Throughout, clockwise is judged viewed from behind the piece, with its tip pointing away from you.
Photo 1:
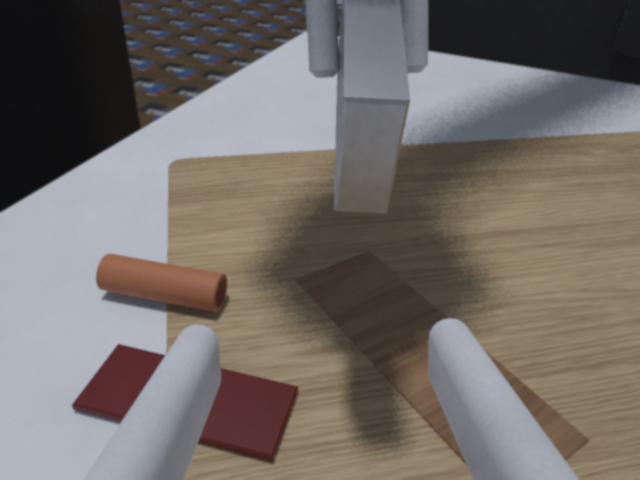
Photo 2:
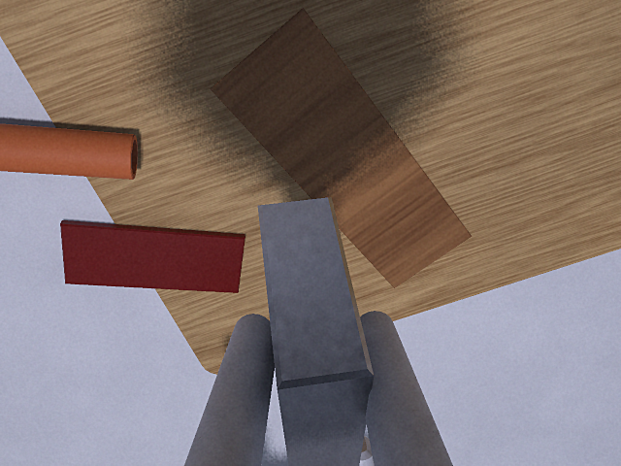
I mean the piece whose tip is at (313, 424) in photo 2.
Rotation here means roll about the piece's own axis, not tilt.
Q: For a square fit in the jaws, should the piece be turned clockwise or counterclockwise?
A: Clockwise
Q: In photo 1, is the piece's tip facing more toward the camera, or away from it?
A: Toward
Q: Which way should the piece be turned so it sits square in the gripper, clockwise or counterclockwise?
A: Clockwise
